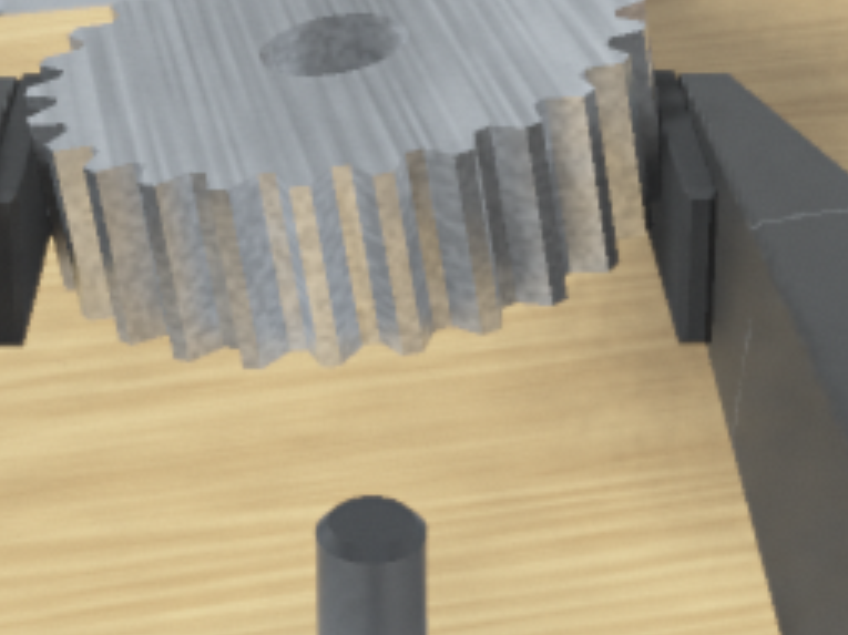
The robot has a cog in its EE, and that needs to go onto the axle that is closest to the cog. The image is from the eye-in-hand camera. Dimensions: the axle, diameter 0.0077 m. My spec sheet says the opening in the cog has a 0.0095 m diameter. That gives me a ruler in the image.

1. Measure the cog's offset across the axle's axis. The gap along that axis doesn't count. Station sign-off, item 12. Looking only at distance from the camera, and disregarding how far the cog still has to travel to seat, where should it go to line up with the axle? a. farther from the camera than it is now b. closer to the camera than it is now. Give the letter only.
a
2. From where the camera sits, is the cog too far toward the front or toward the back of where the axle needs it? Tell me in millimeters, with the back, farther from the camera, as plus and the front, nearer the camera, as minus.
-3 mm
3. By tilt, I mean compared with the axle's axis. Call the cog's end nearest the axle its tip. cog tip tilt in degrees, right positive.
8
